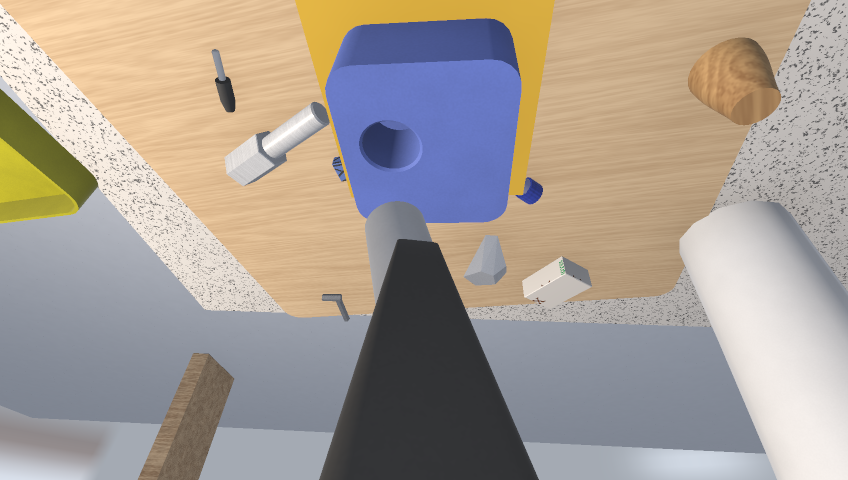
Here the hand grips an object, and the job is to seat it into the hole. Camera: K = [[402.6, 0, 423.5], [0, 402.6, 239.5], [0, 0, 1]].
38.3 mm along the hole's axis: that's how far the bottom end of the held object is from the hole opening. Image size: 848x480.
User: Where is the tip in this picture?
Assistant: (395, 227)
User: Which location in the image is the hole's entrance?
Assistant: (390, 147)
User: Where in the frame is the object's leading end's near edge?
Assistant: (397, 201)
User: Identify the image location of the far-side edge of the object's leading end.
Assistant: (392, 251)
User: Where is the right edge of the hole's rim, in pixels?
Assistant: (419, 152)
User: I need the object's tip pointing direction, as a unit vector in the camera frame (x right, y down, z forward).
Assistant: [-0.20, -0.58, 0.79]
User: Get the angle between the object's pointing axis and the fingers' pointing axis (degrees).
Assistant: 18
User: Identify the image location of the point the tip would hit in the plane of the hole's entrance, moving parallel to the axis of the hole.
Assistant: (405, 143)
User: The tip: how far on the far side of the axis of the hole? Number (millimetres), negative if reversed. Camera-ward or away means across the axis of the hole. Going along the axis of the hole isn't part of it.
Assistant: -2.8
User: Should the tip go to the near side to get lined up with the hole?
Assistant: no
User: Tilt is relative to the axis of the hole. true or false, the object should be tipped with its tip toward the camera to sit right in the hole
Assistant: true
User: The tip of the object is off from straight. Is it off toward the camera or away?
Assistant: away
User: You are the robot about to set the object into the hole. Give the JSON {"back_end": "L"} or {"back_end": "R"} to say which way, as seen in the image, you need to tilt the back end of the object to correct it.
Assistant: {"back_end": "L"}
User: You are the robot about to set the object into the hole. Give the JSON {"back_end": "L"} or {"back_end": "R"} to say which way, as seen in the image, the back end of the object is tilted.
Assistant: {"back_end": "R"}
